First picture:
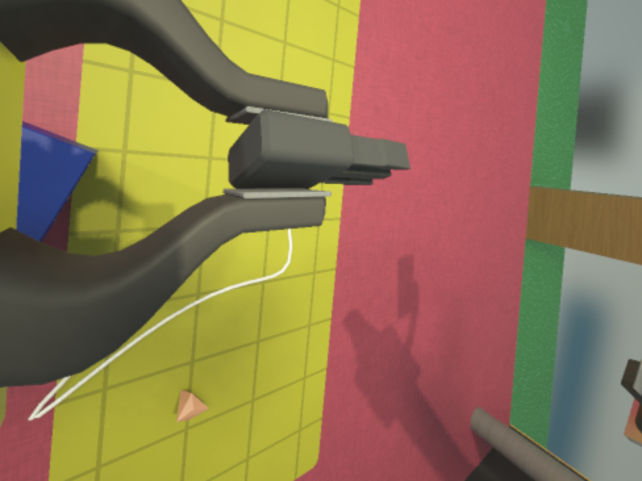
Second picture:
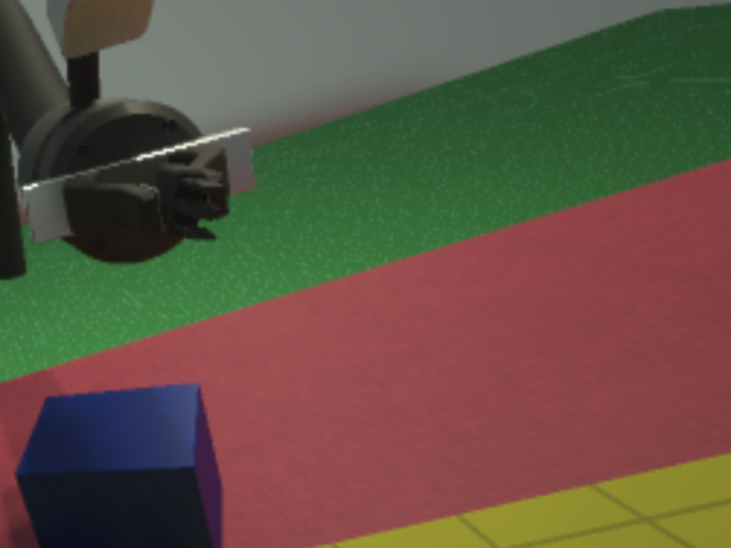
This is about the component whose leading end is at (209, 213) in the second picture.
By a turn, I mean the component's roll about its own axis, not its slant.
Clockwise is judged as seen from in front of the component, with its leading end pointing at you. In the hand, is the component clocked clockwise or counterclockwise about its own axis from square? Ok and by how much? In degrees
Clockwise, 18°
